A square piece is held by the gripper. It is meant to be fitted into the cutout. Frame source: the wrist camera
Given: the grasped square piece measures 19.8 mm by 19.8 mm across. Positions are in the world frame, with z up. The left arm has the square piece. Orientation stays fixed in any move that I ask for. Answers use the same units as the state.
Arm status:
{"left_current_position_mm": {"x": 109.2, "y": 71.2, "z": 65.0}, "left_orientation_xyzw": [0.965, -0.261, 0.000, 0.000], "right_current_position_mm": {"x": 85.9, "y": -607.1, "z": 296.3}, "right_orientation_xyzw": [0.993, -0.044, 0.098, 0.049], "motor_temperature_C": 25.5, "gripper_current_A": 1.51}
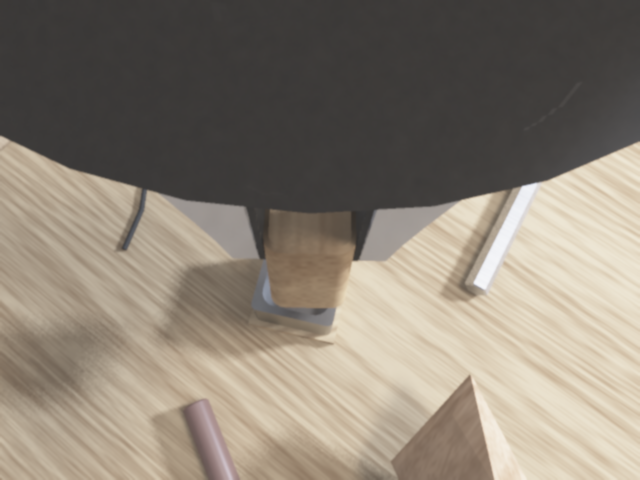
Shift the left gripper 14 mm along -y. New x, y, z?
{"x": 109.2, "y": 57.2, "z": 65.0}
